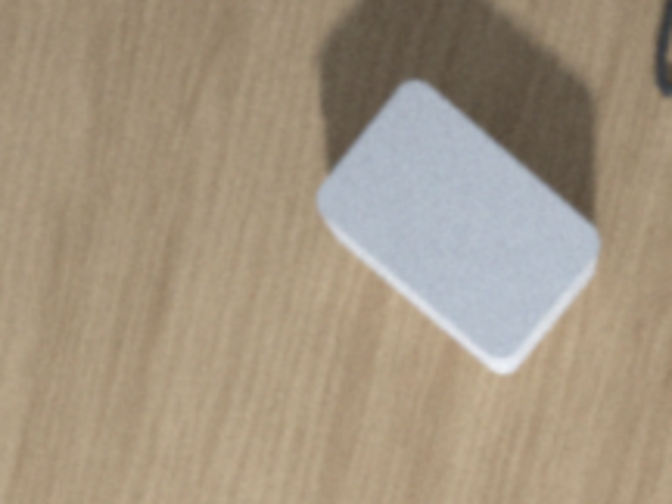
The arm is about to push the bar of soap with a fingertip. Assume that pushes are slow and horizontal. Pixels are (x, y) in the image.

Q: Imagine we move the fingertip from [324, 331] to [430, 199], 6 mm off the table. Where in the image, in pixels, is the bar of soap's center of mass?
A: [461, 233]

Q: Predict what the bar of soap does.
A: It slides, and turns clockwise by about 40° (seen from above).
